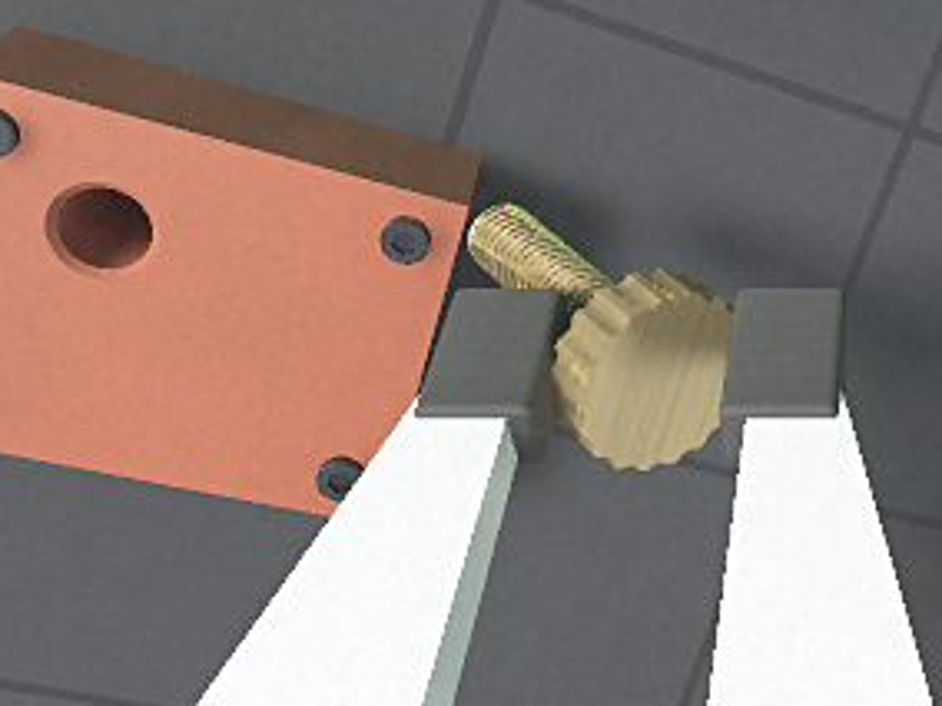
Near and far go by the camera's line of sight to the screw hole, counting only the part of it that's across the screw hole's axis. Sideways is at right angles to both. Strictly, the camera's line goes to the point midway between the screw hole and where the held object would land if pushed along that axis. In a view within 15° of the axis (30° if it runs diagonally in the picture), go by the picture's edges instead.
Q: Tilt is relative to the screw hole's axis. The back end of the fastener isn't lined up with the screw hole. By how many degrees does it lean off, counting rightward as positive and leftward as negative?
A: +29.2°

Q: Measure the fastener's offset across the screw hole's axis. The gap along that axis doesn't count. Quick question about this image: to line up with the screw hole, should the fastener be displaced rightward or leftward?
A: It should be displaced leftward.

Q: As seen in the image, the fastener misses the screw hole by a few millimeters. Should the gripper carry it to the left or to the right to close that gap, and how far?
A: To the left, 35.0 mm

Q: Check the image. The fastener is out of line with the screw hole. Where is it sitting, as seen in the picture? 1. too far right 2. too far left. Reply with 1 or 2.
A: 1
